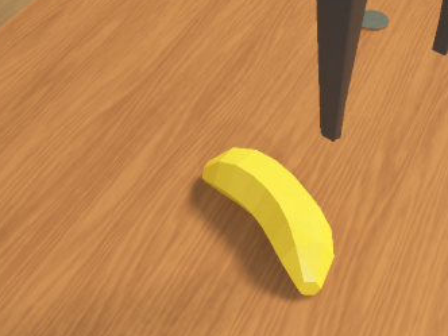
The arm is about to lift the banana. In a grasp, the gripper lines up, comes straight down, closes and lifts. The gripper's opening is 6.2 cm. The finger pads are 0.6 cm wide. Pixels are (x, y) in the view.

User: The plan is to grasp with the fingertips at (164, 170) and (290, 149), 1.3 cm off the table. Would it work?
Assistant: No.
